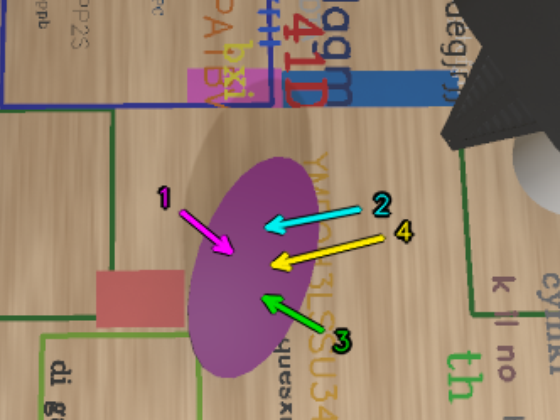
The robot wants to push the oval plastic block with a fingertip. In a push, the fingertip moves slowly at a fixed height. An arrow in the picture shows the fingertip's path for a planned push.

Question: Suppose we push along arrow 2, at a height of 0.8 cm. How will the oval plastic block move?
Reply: It slides, and turns counterclockwise by about 20° (seen from above).

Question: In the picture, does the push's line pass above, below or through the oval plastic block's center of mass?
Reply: Above it

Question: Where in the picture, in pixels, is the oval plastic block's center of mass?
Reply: [251, 268]

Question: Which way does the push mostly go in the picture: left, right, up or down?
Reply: left

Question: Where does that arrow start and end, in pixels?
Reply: From [358, 209] to [268, 227]
